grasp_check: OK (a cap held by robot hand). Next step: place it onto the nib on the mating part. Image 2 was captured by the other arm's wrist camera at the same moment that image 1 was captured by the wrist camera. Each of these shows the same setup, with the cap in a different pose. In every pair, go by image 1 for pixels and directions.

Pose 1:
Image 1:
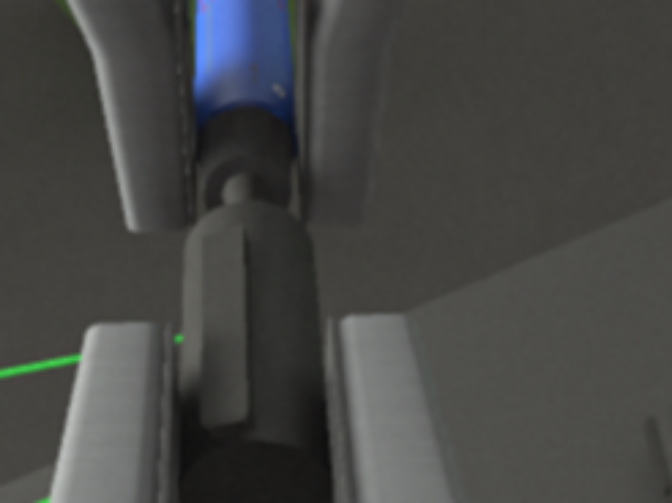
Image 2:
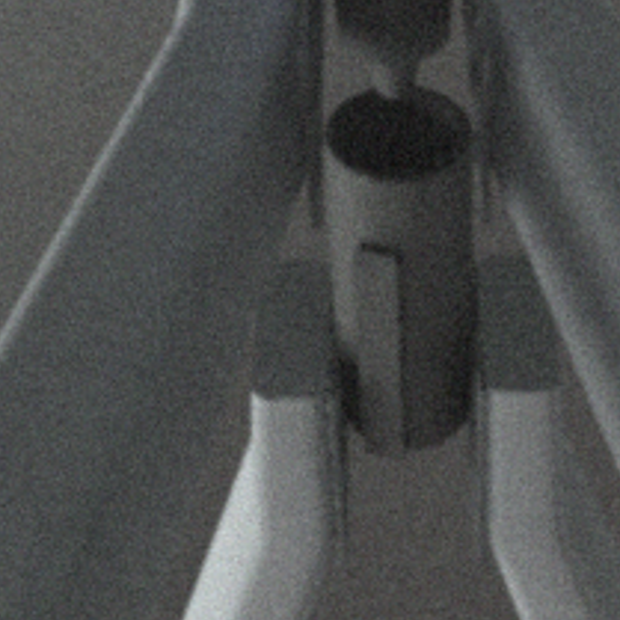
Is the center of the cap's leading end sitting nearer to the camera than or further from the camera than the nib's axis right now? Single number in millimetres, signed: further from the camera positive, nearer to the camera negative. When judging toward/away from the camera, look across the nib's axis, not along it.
0.0
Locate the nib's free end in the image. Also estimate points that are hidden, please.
[248, 227]

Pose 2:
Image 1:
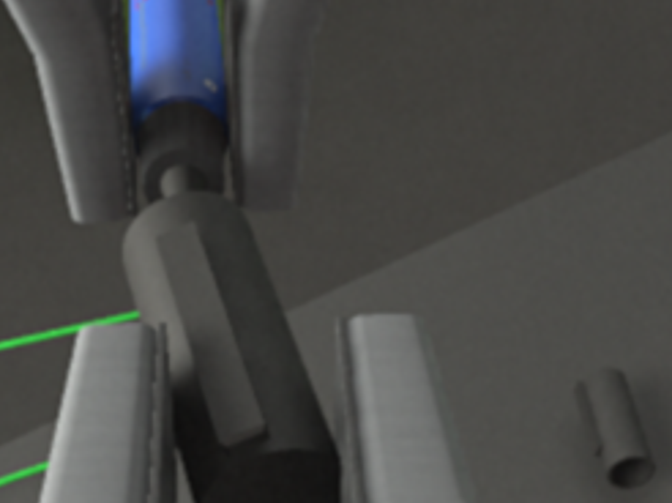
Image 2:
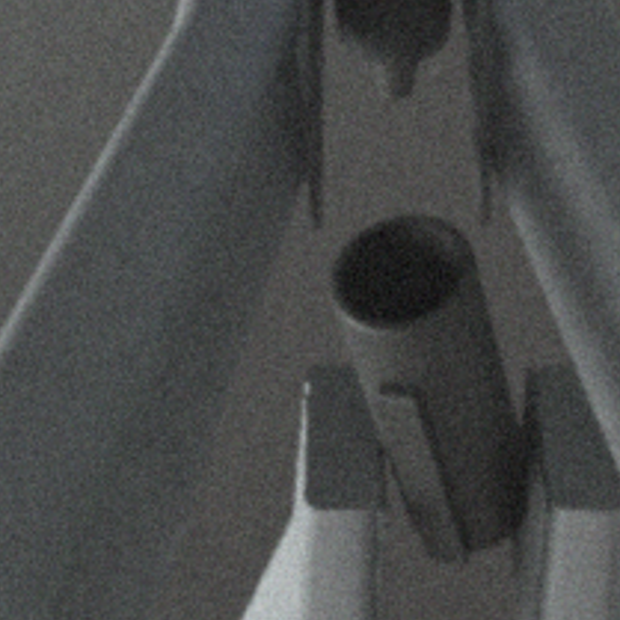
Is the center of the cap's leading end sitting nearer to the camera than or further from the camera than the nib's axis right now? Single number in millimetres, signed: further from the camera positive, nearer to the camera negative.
-8.3
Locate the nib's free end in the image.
[186, 215]
